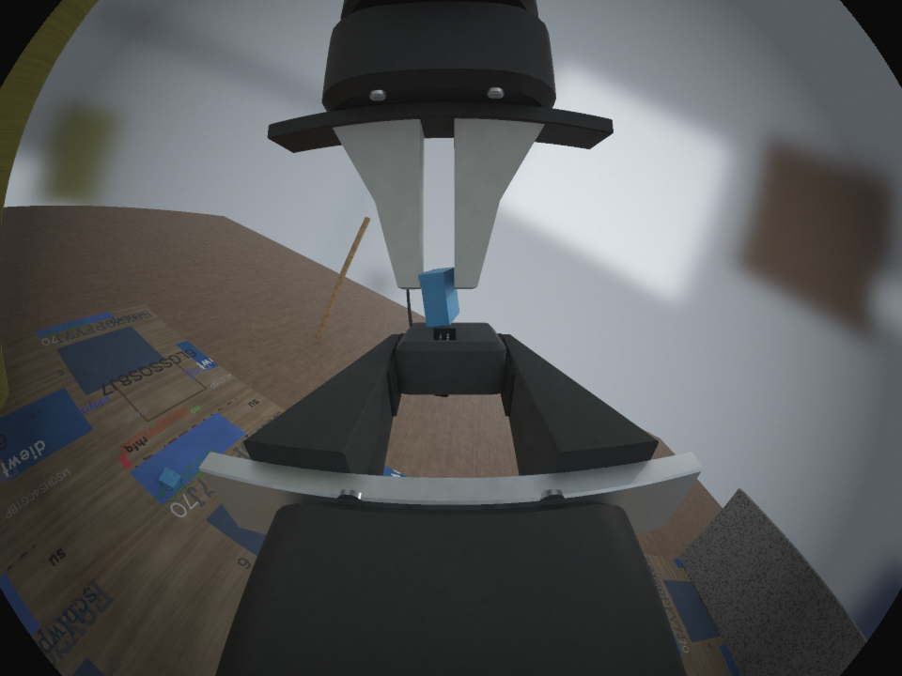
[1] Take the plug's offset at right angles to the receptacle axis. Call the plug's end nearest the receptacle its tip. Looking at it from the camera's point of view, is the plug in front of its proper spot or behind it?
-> behind
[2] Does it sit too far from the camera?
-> Yes.
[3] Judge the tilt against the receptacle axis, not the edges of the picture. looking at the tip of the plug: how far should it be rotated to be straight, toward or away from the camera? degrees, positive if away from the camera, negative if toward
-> -3°
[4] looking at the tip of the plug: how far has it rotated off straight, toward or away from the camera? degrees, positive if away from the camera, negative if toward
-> +3°
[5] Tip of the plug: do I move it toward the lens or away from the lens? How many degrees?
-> Toward the lens, 3°
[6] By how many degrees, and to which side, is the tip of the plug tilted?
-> 7° to the right
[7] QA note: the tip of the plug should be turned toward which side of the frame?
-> Left
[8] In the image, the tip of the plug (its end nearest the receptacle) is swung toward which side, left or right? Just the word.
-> right
